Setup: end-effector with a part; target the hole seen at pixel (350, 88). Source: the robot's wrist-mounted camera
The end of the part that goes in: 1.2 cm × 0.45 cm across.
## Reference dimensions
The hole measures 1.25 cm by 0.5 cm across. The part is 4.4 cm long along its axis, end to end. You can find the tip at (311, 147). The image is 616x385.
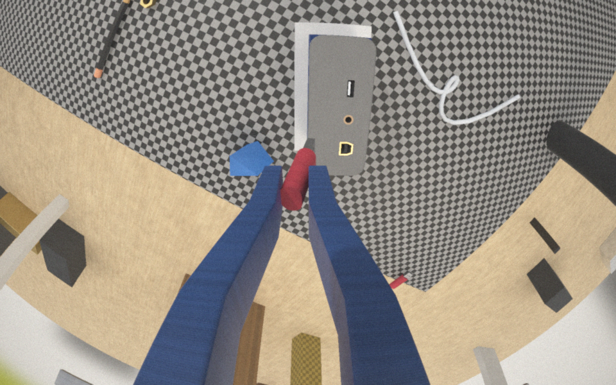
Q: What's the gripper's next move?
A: Swing the part's back end 13° right and 9° toward the top of the picture, pivoting on its tip. Move the part 27.8 mm right and 25.5 mm toward the top of the picture. Then slide it straight in.
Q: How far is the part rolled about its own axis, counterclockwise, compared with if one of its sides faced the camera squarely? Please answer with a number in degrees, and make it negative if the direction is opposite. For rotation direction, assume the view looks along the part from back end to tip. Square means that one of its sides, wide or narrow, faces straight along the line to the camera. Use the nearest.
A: 19
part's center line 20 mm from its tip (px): (303, 167)
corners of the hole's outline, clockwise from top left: (347, 79), (354, 80), (353, 97), (346, 97)
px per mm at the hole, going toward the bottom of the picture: 1.4
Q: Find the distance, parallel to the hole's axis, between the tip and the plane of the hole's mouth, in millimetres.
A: Can't tell exactly from nearly end-on: probably 40 to 60 mm. A side view would settle it.
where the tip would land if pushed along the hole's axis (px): (310, 122)
